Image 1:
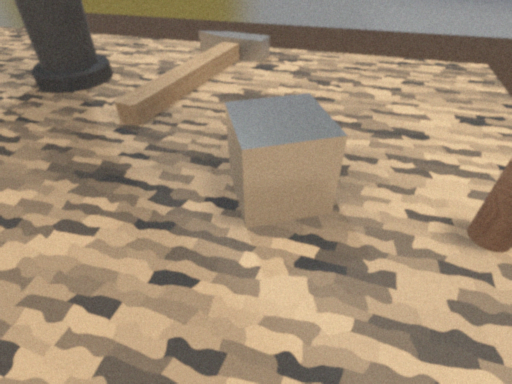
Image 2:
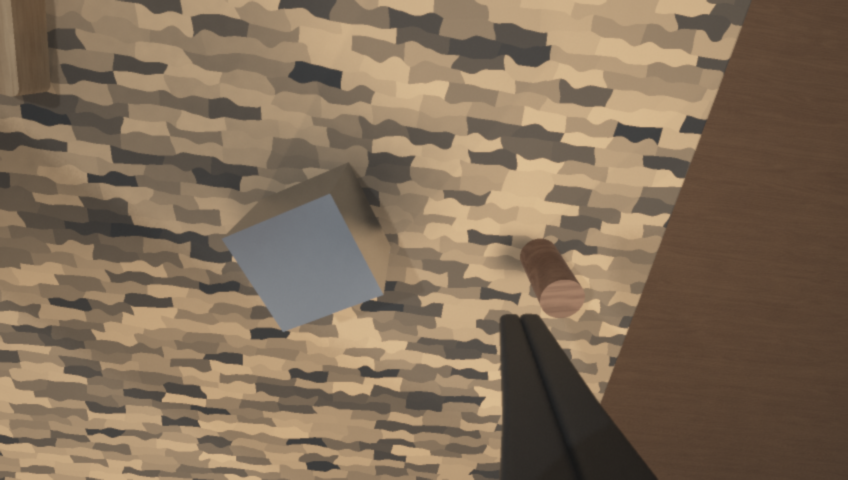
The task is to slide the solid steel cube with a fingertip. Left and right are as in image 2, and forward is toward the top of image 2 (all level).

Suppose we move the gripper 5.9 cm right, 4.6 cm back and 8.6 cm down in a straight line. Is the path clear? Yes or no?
No
